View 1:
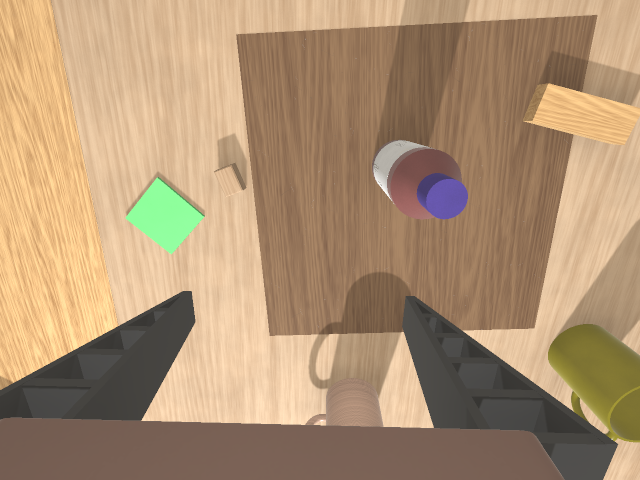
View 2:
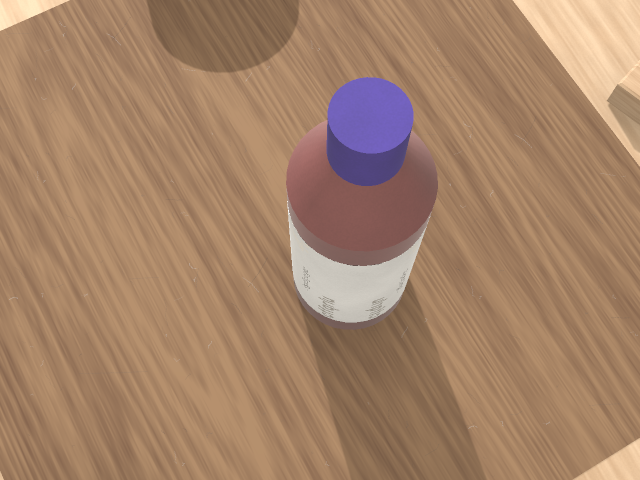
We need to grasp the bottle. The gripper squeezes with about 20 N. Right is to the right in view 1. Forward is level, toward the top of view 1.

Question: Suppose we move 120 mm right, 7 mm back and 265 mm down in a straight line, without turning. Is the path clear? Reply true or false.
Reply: false
